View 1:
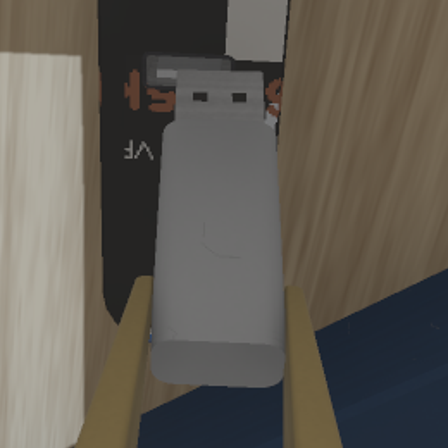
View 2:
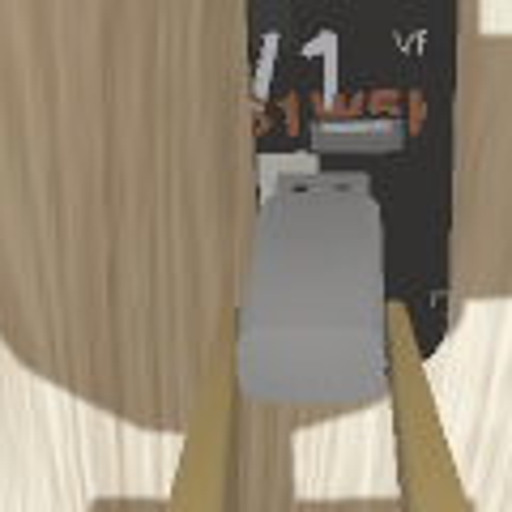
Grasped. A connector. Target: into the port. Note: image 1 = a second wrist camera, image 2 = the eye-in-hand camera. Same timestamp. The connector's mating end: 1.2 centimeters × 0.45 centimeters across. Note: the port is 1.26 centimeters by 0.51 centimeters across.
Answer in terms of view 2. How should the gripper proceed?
Tilt the connector's rear end 13 degrees away from the camera, pivoting on its leading end. Shift the connector 4.9 mm right and 2.9 mm toward the camera. Then guide it straight in.
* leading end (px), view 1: (219, 81)
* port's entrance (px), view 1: (188, 72)
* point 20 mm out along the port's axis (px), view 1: (179, 144)
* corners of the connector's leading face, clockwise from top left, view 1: (177, 68), (263, 70), (260, 94), (176, 92)
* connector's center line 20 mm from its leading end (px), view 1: (218, 186)
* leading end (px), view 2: (323, 187)
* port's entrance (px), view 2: (356, 135)
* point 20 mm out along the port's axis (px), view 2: (363, 222)
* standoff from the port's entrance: 7.8 mm
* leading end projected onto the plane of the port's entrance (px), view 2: (322, 155)
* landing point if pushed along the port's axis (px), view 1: (221, 55)
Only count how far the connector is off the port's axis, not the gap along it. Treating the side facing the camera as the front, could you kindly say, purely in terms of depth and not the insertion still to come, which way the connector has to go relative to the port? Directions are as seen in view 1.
Toward the back
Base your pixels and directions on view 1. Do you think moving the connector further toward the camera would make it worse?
Yes
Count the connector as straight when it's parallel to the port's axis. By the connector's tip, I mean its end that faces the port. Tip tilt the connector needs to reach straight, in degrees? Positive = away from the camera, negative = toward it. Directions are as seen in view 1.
+12°
